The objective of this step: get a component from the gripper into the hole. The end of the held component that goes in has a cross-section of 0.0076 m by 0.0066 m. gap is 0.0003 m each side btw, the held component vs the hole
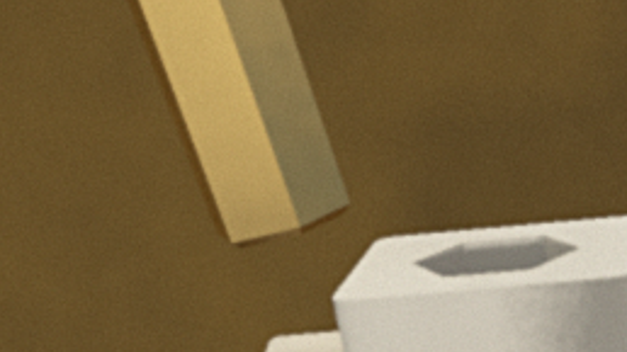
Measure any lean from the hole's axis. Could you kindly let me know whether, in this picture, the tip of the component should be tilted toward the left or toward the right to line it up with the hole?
The tip should be tilted toward the left.

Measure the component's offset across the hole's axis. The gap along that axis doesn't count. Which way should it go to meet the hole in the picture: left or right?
Right

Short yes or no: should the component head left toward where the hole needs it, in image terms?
No

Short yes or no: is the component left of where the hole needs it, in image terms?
Yes

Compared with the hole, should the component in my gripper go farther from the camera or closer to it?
It should go closer to the camera.

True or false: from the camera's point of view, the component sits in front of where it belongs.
False
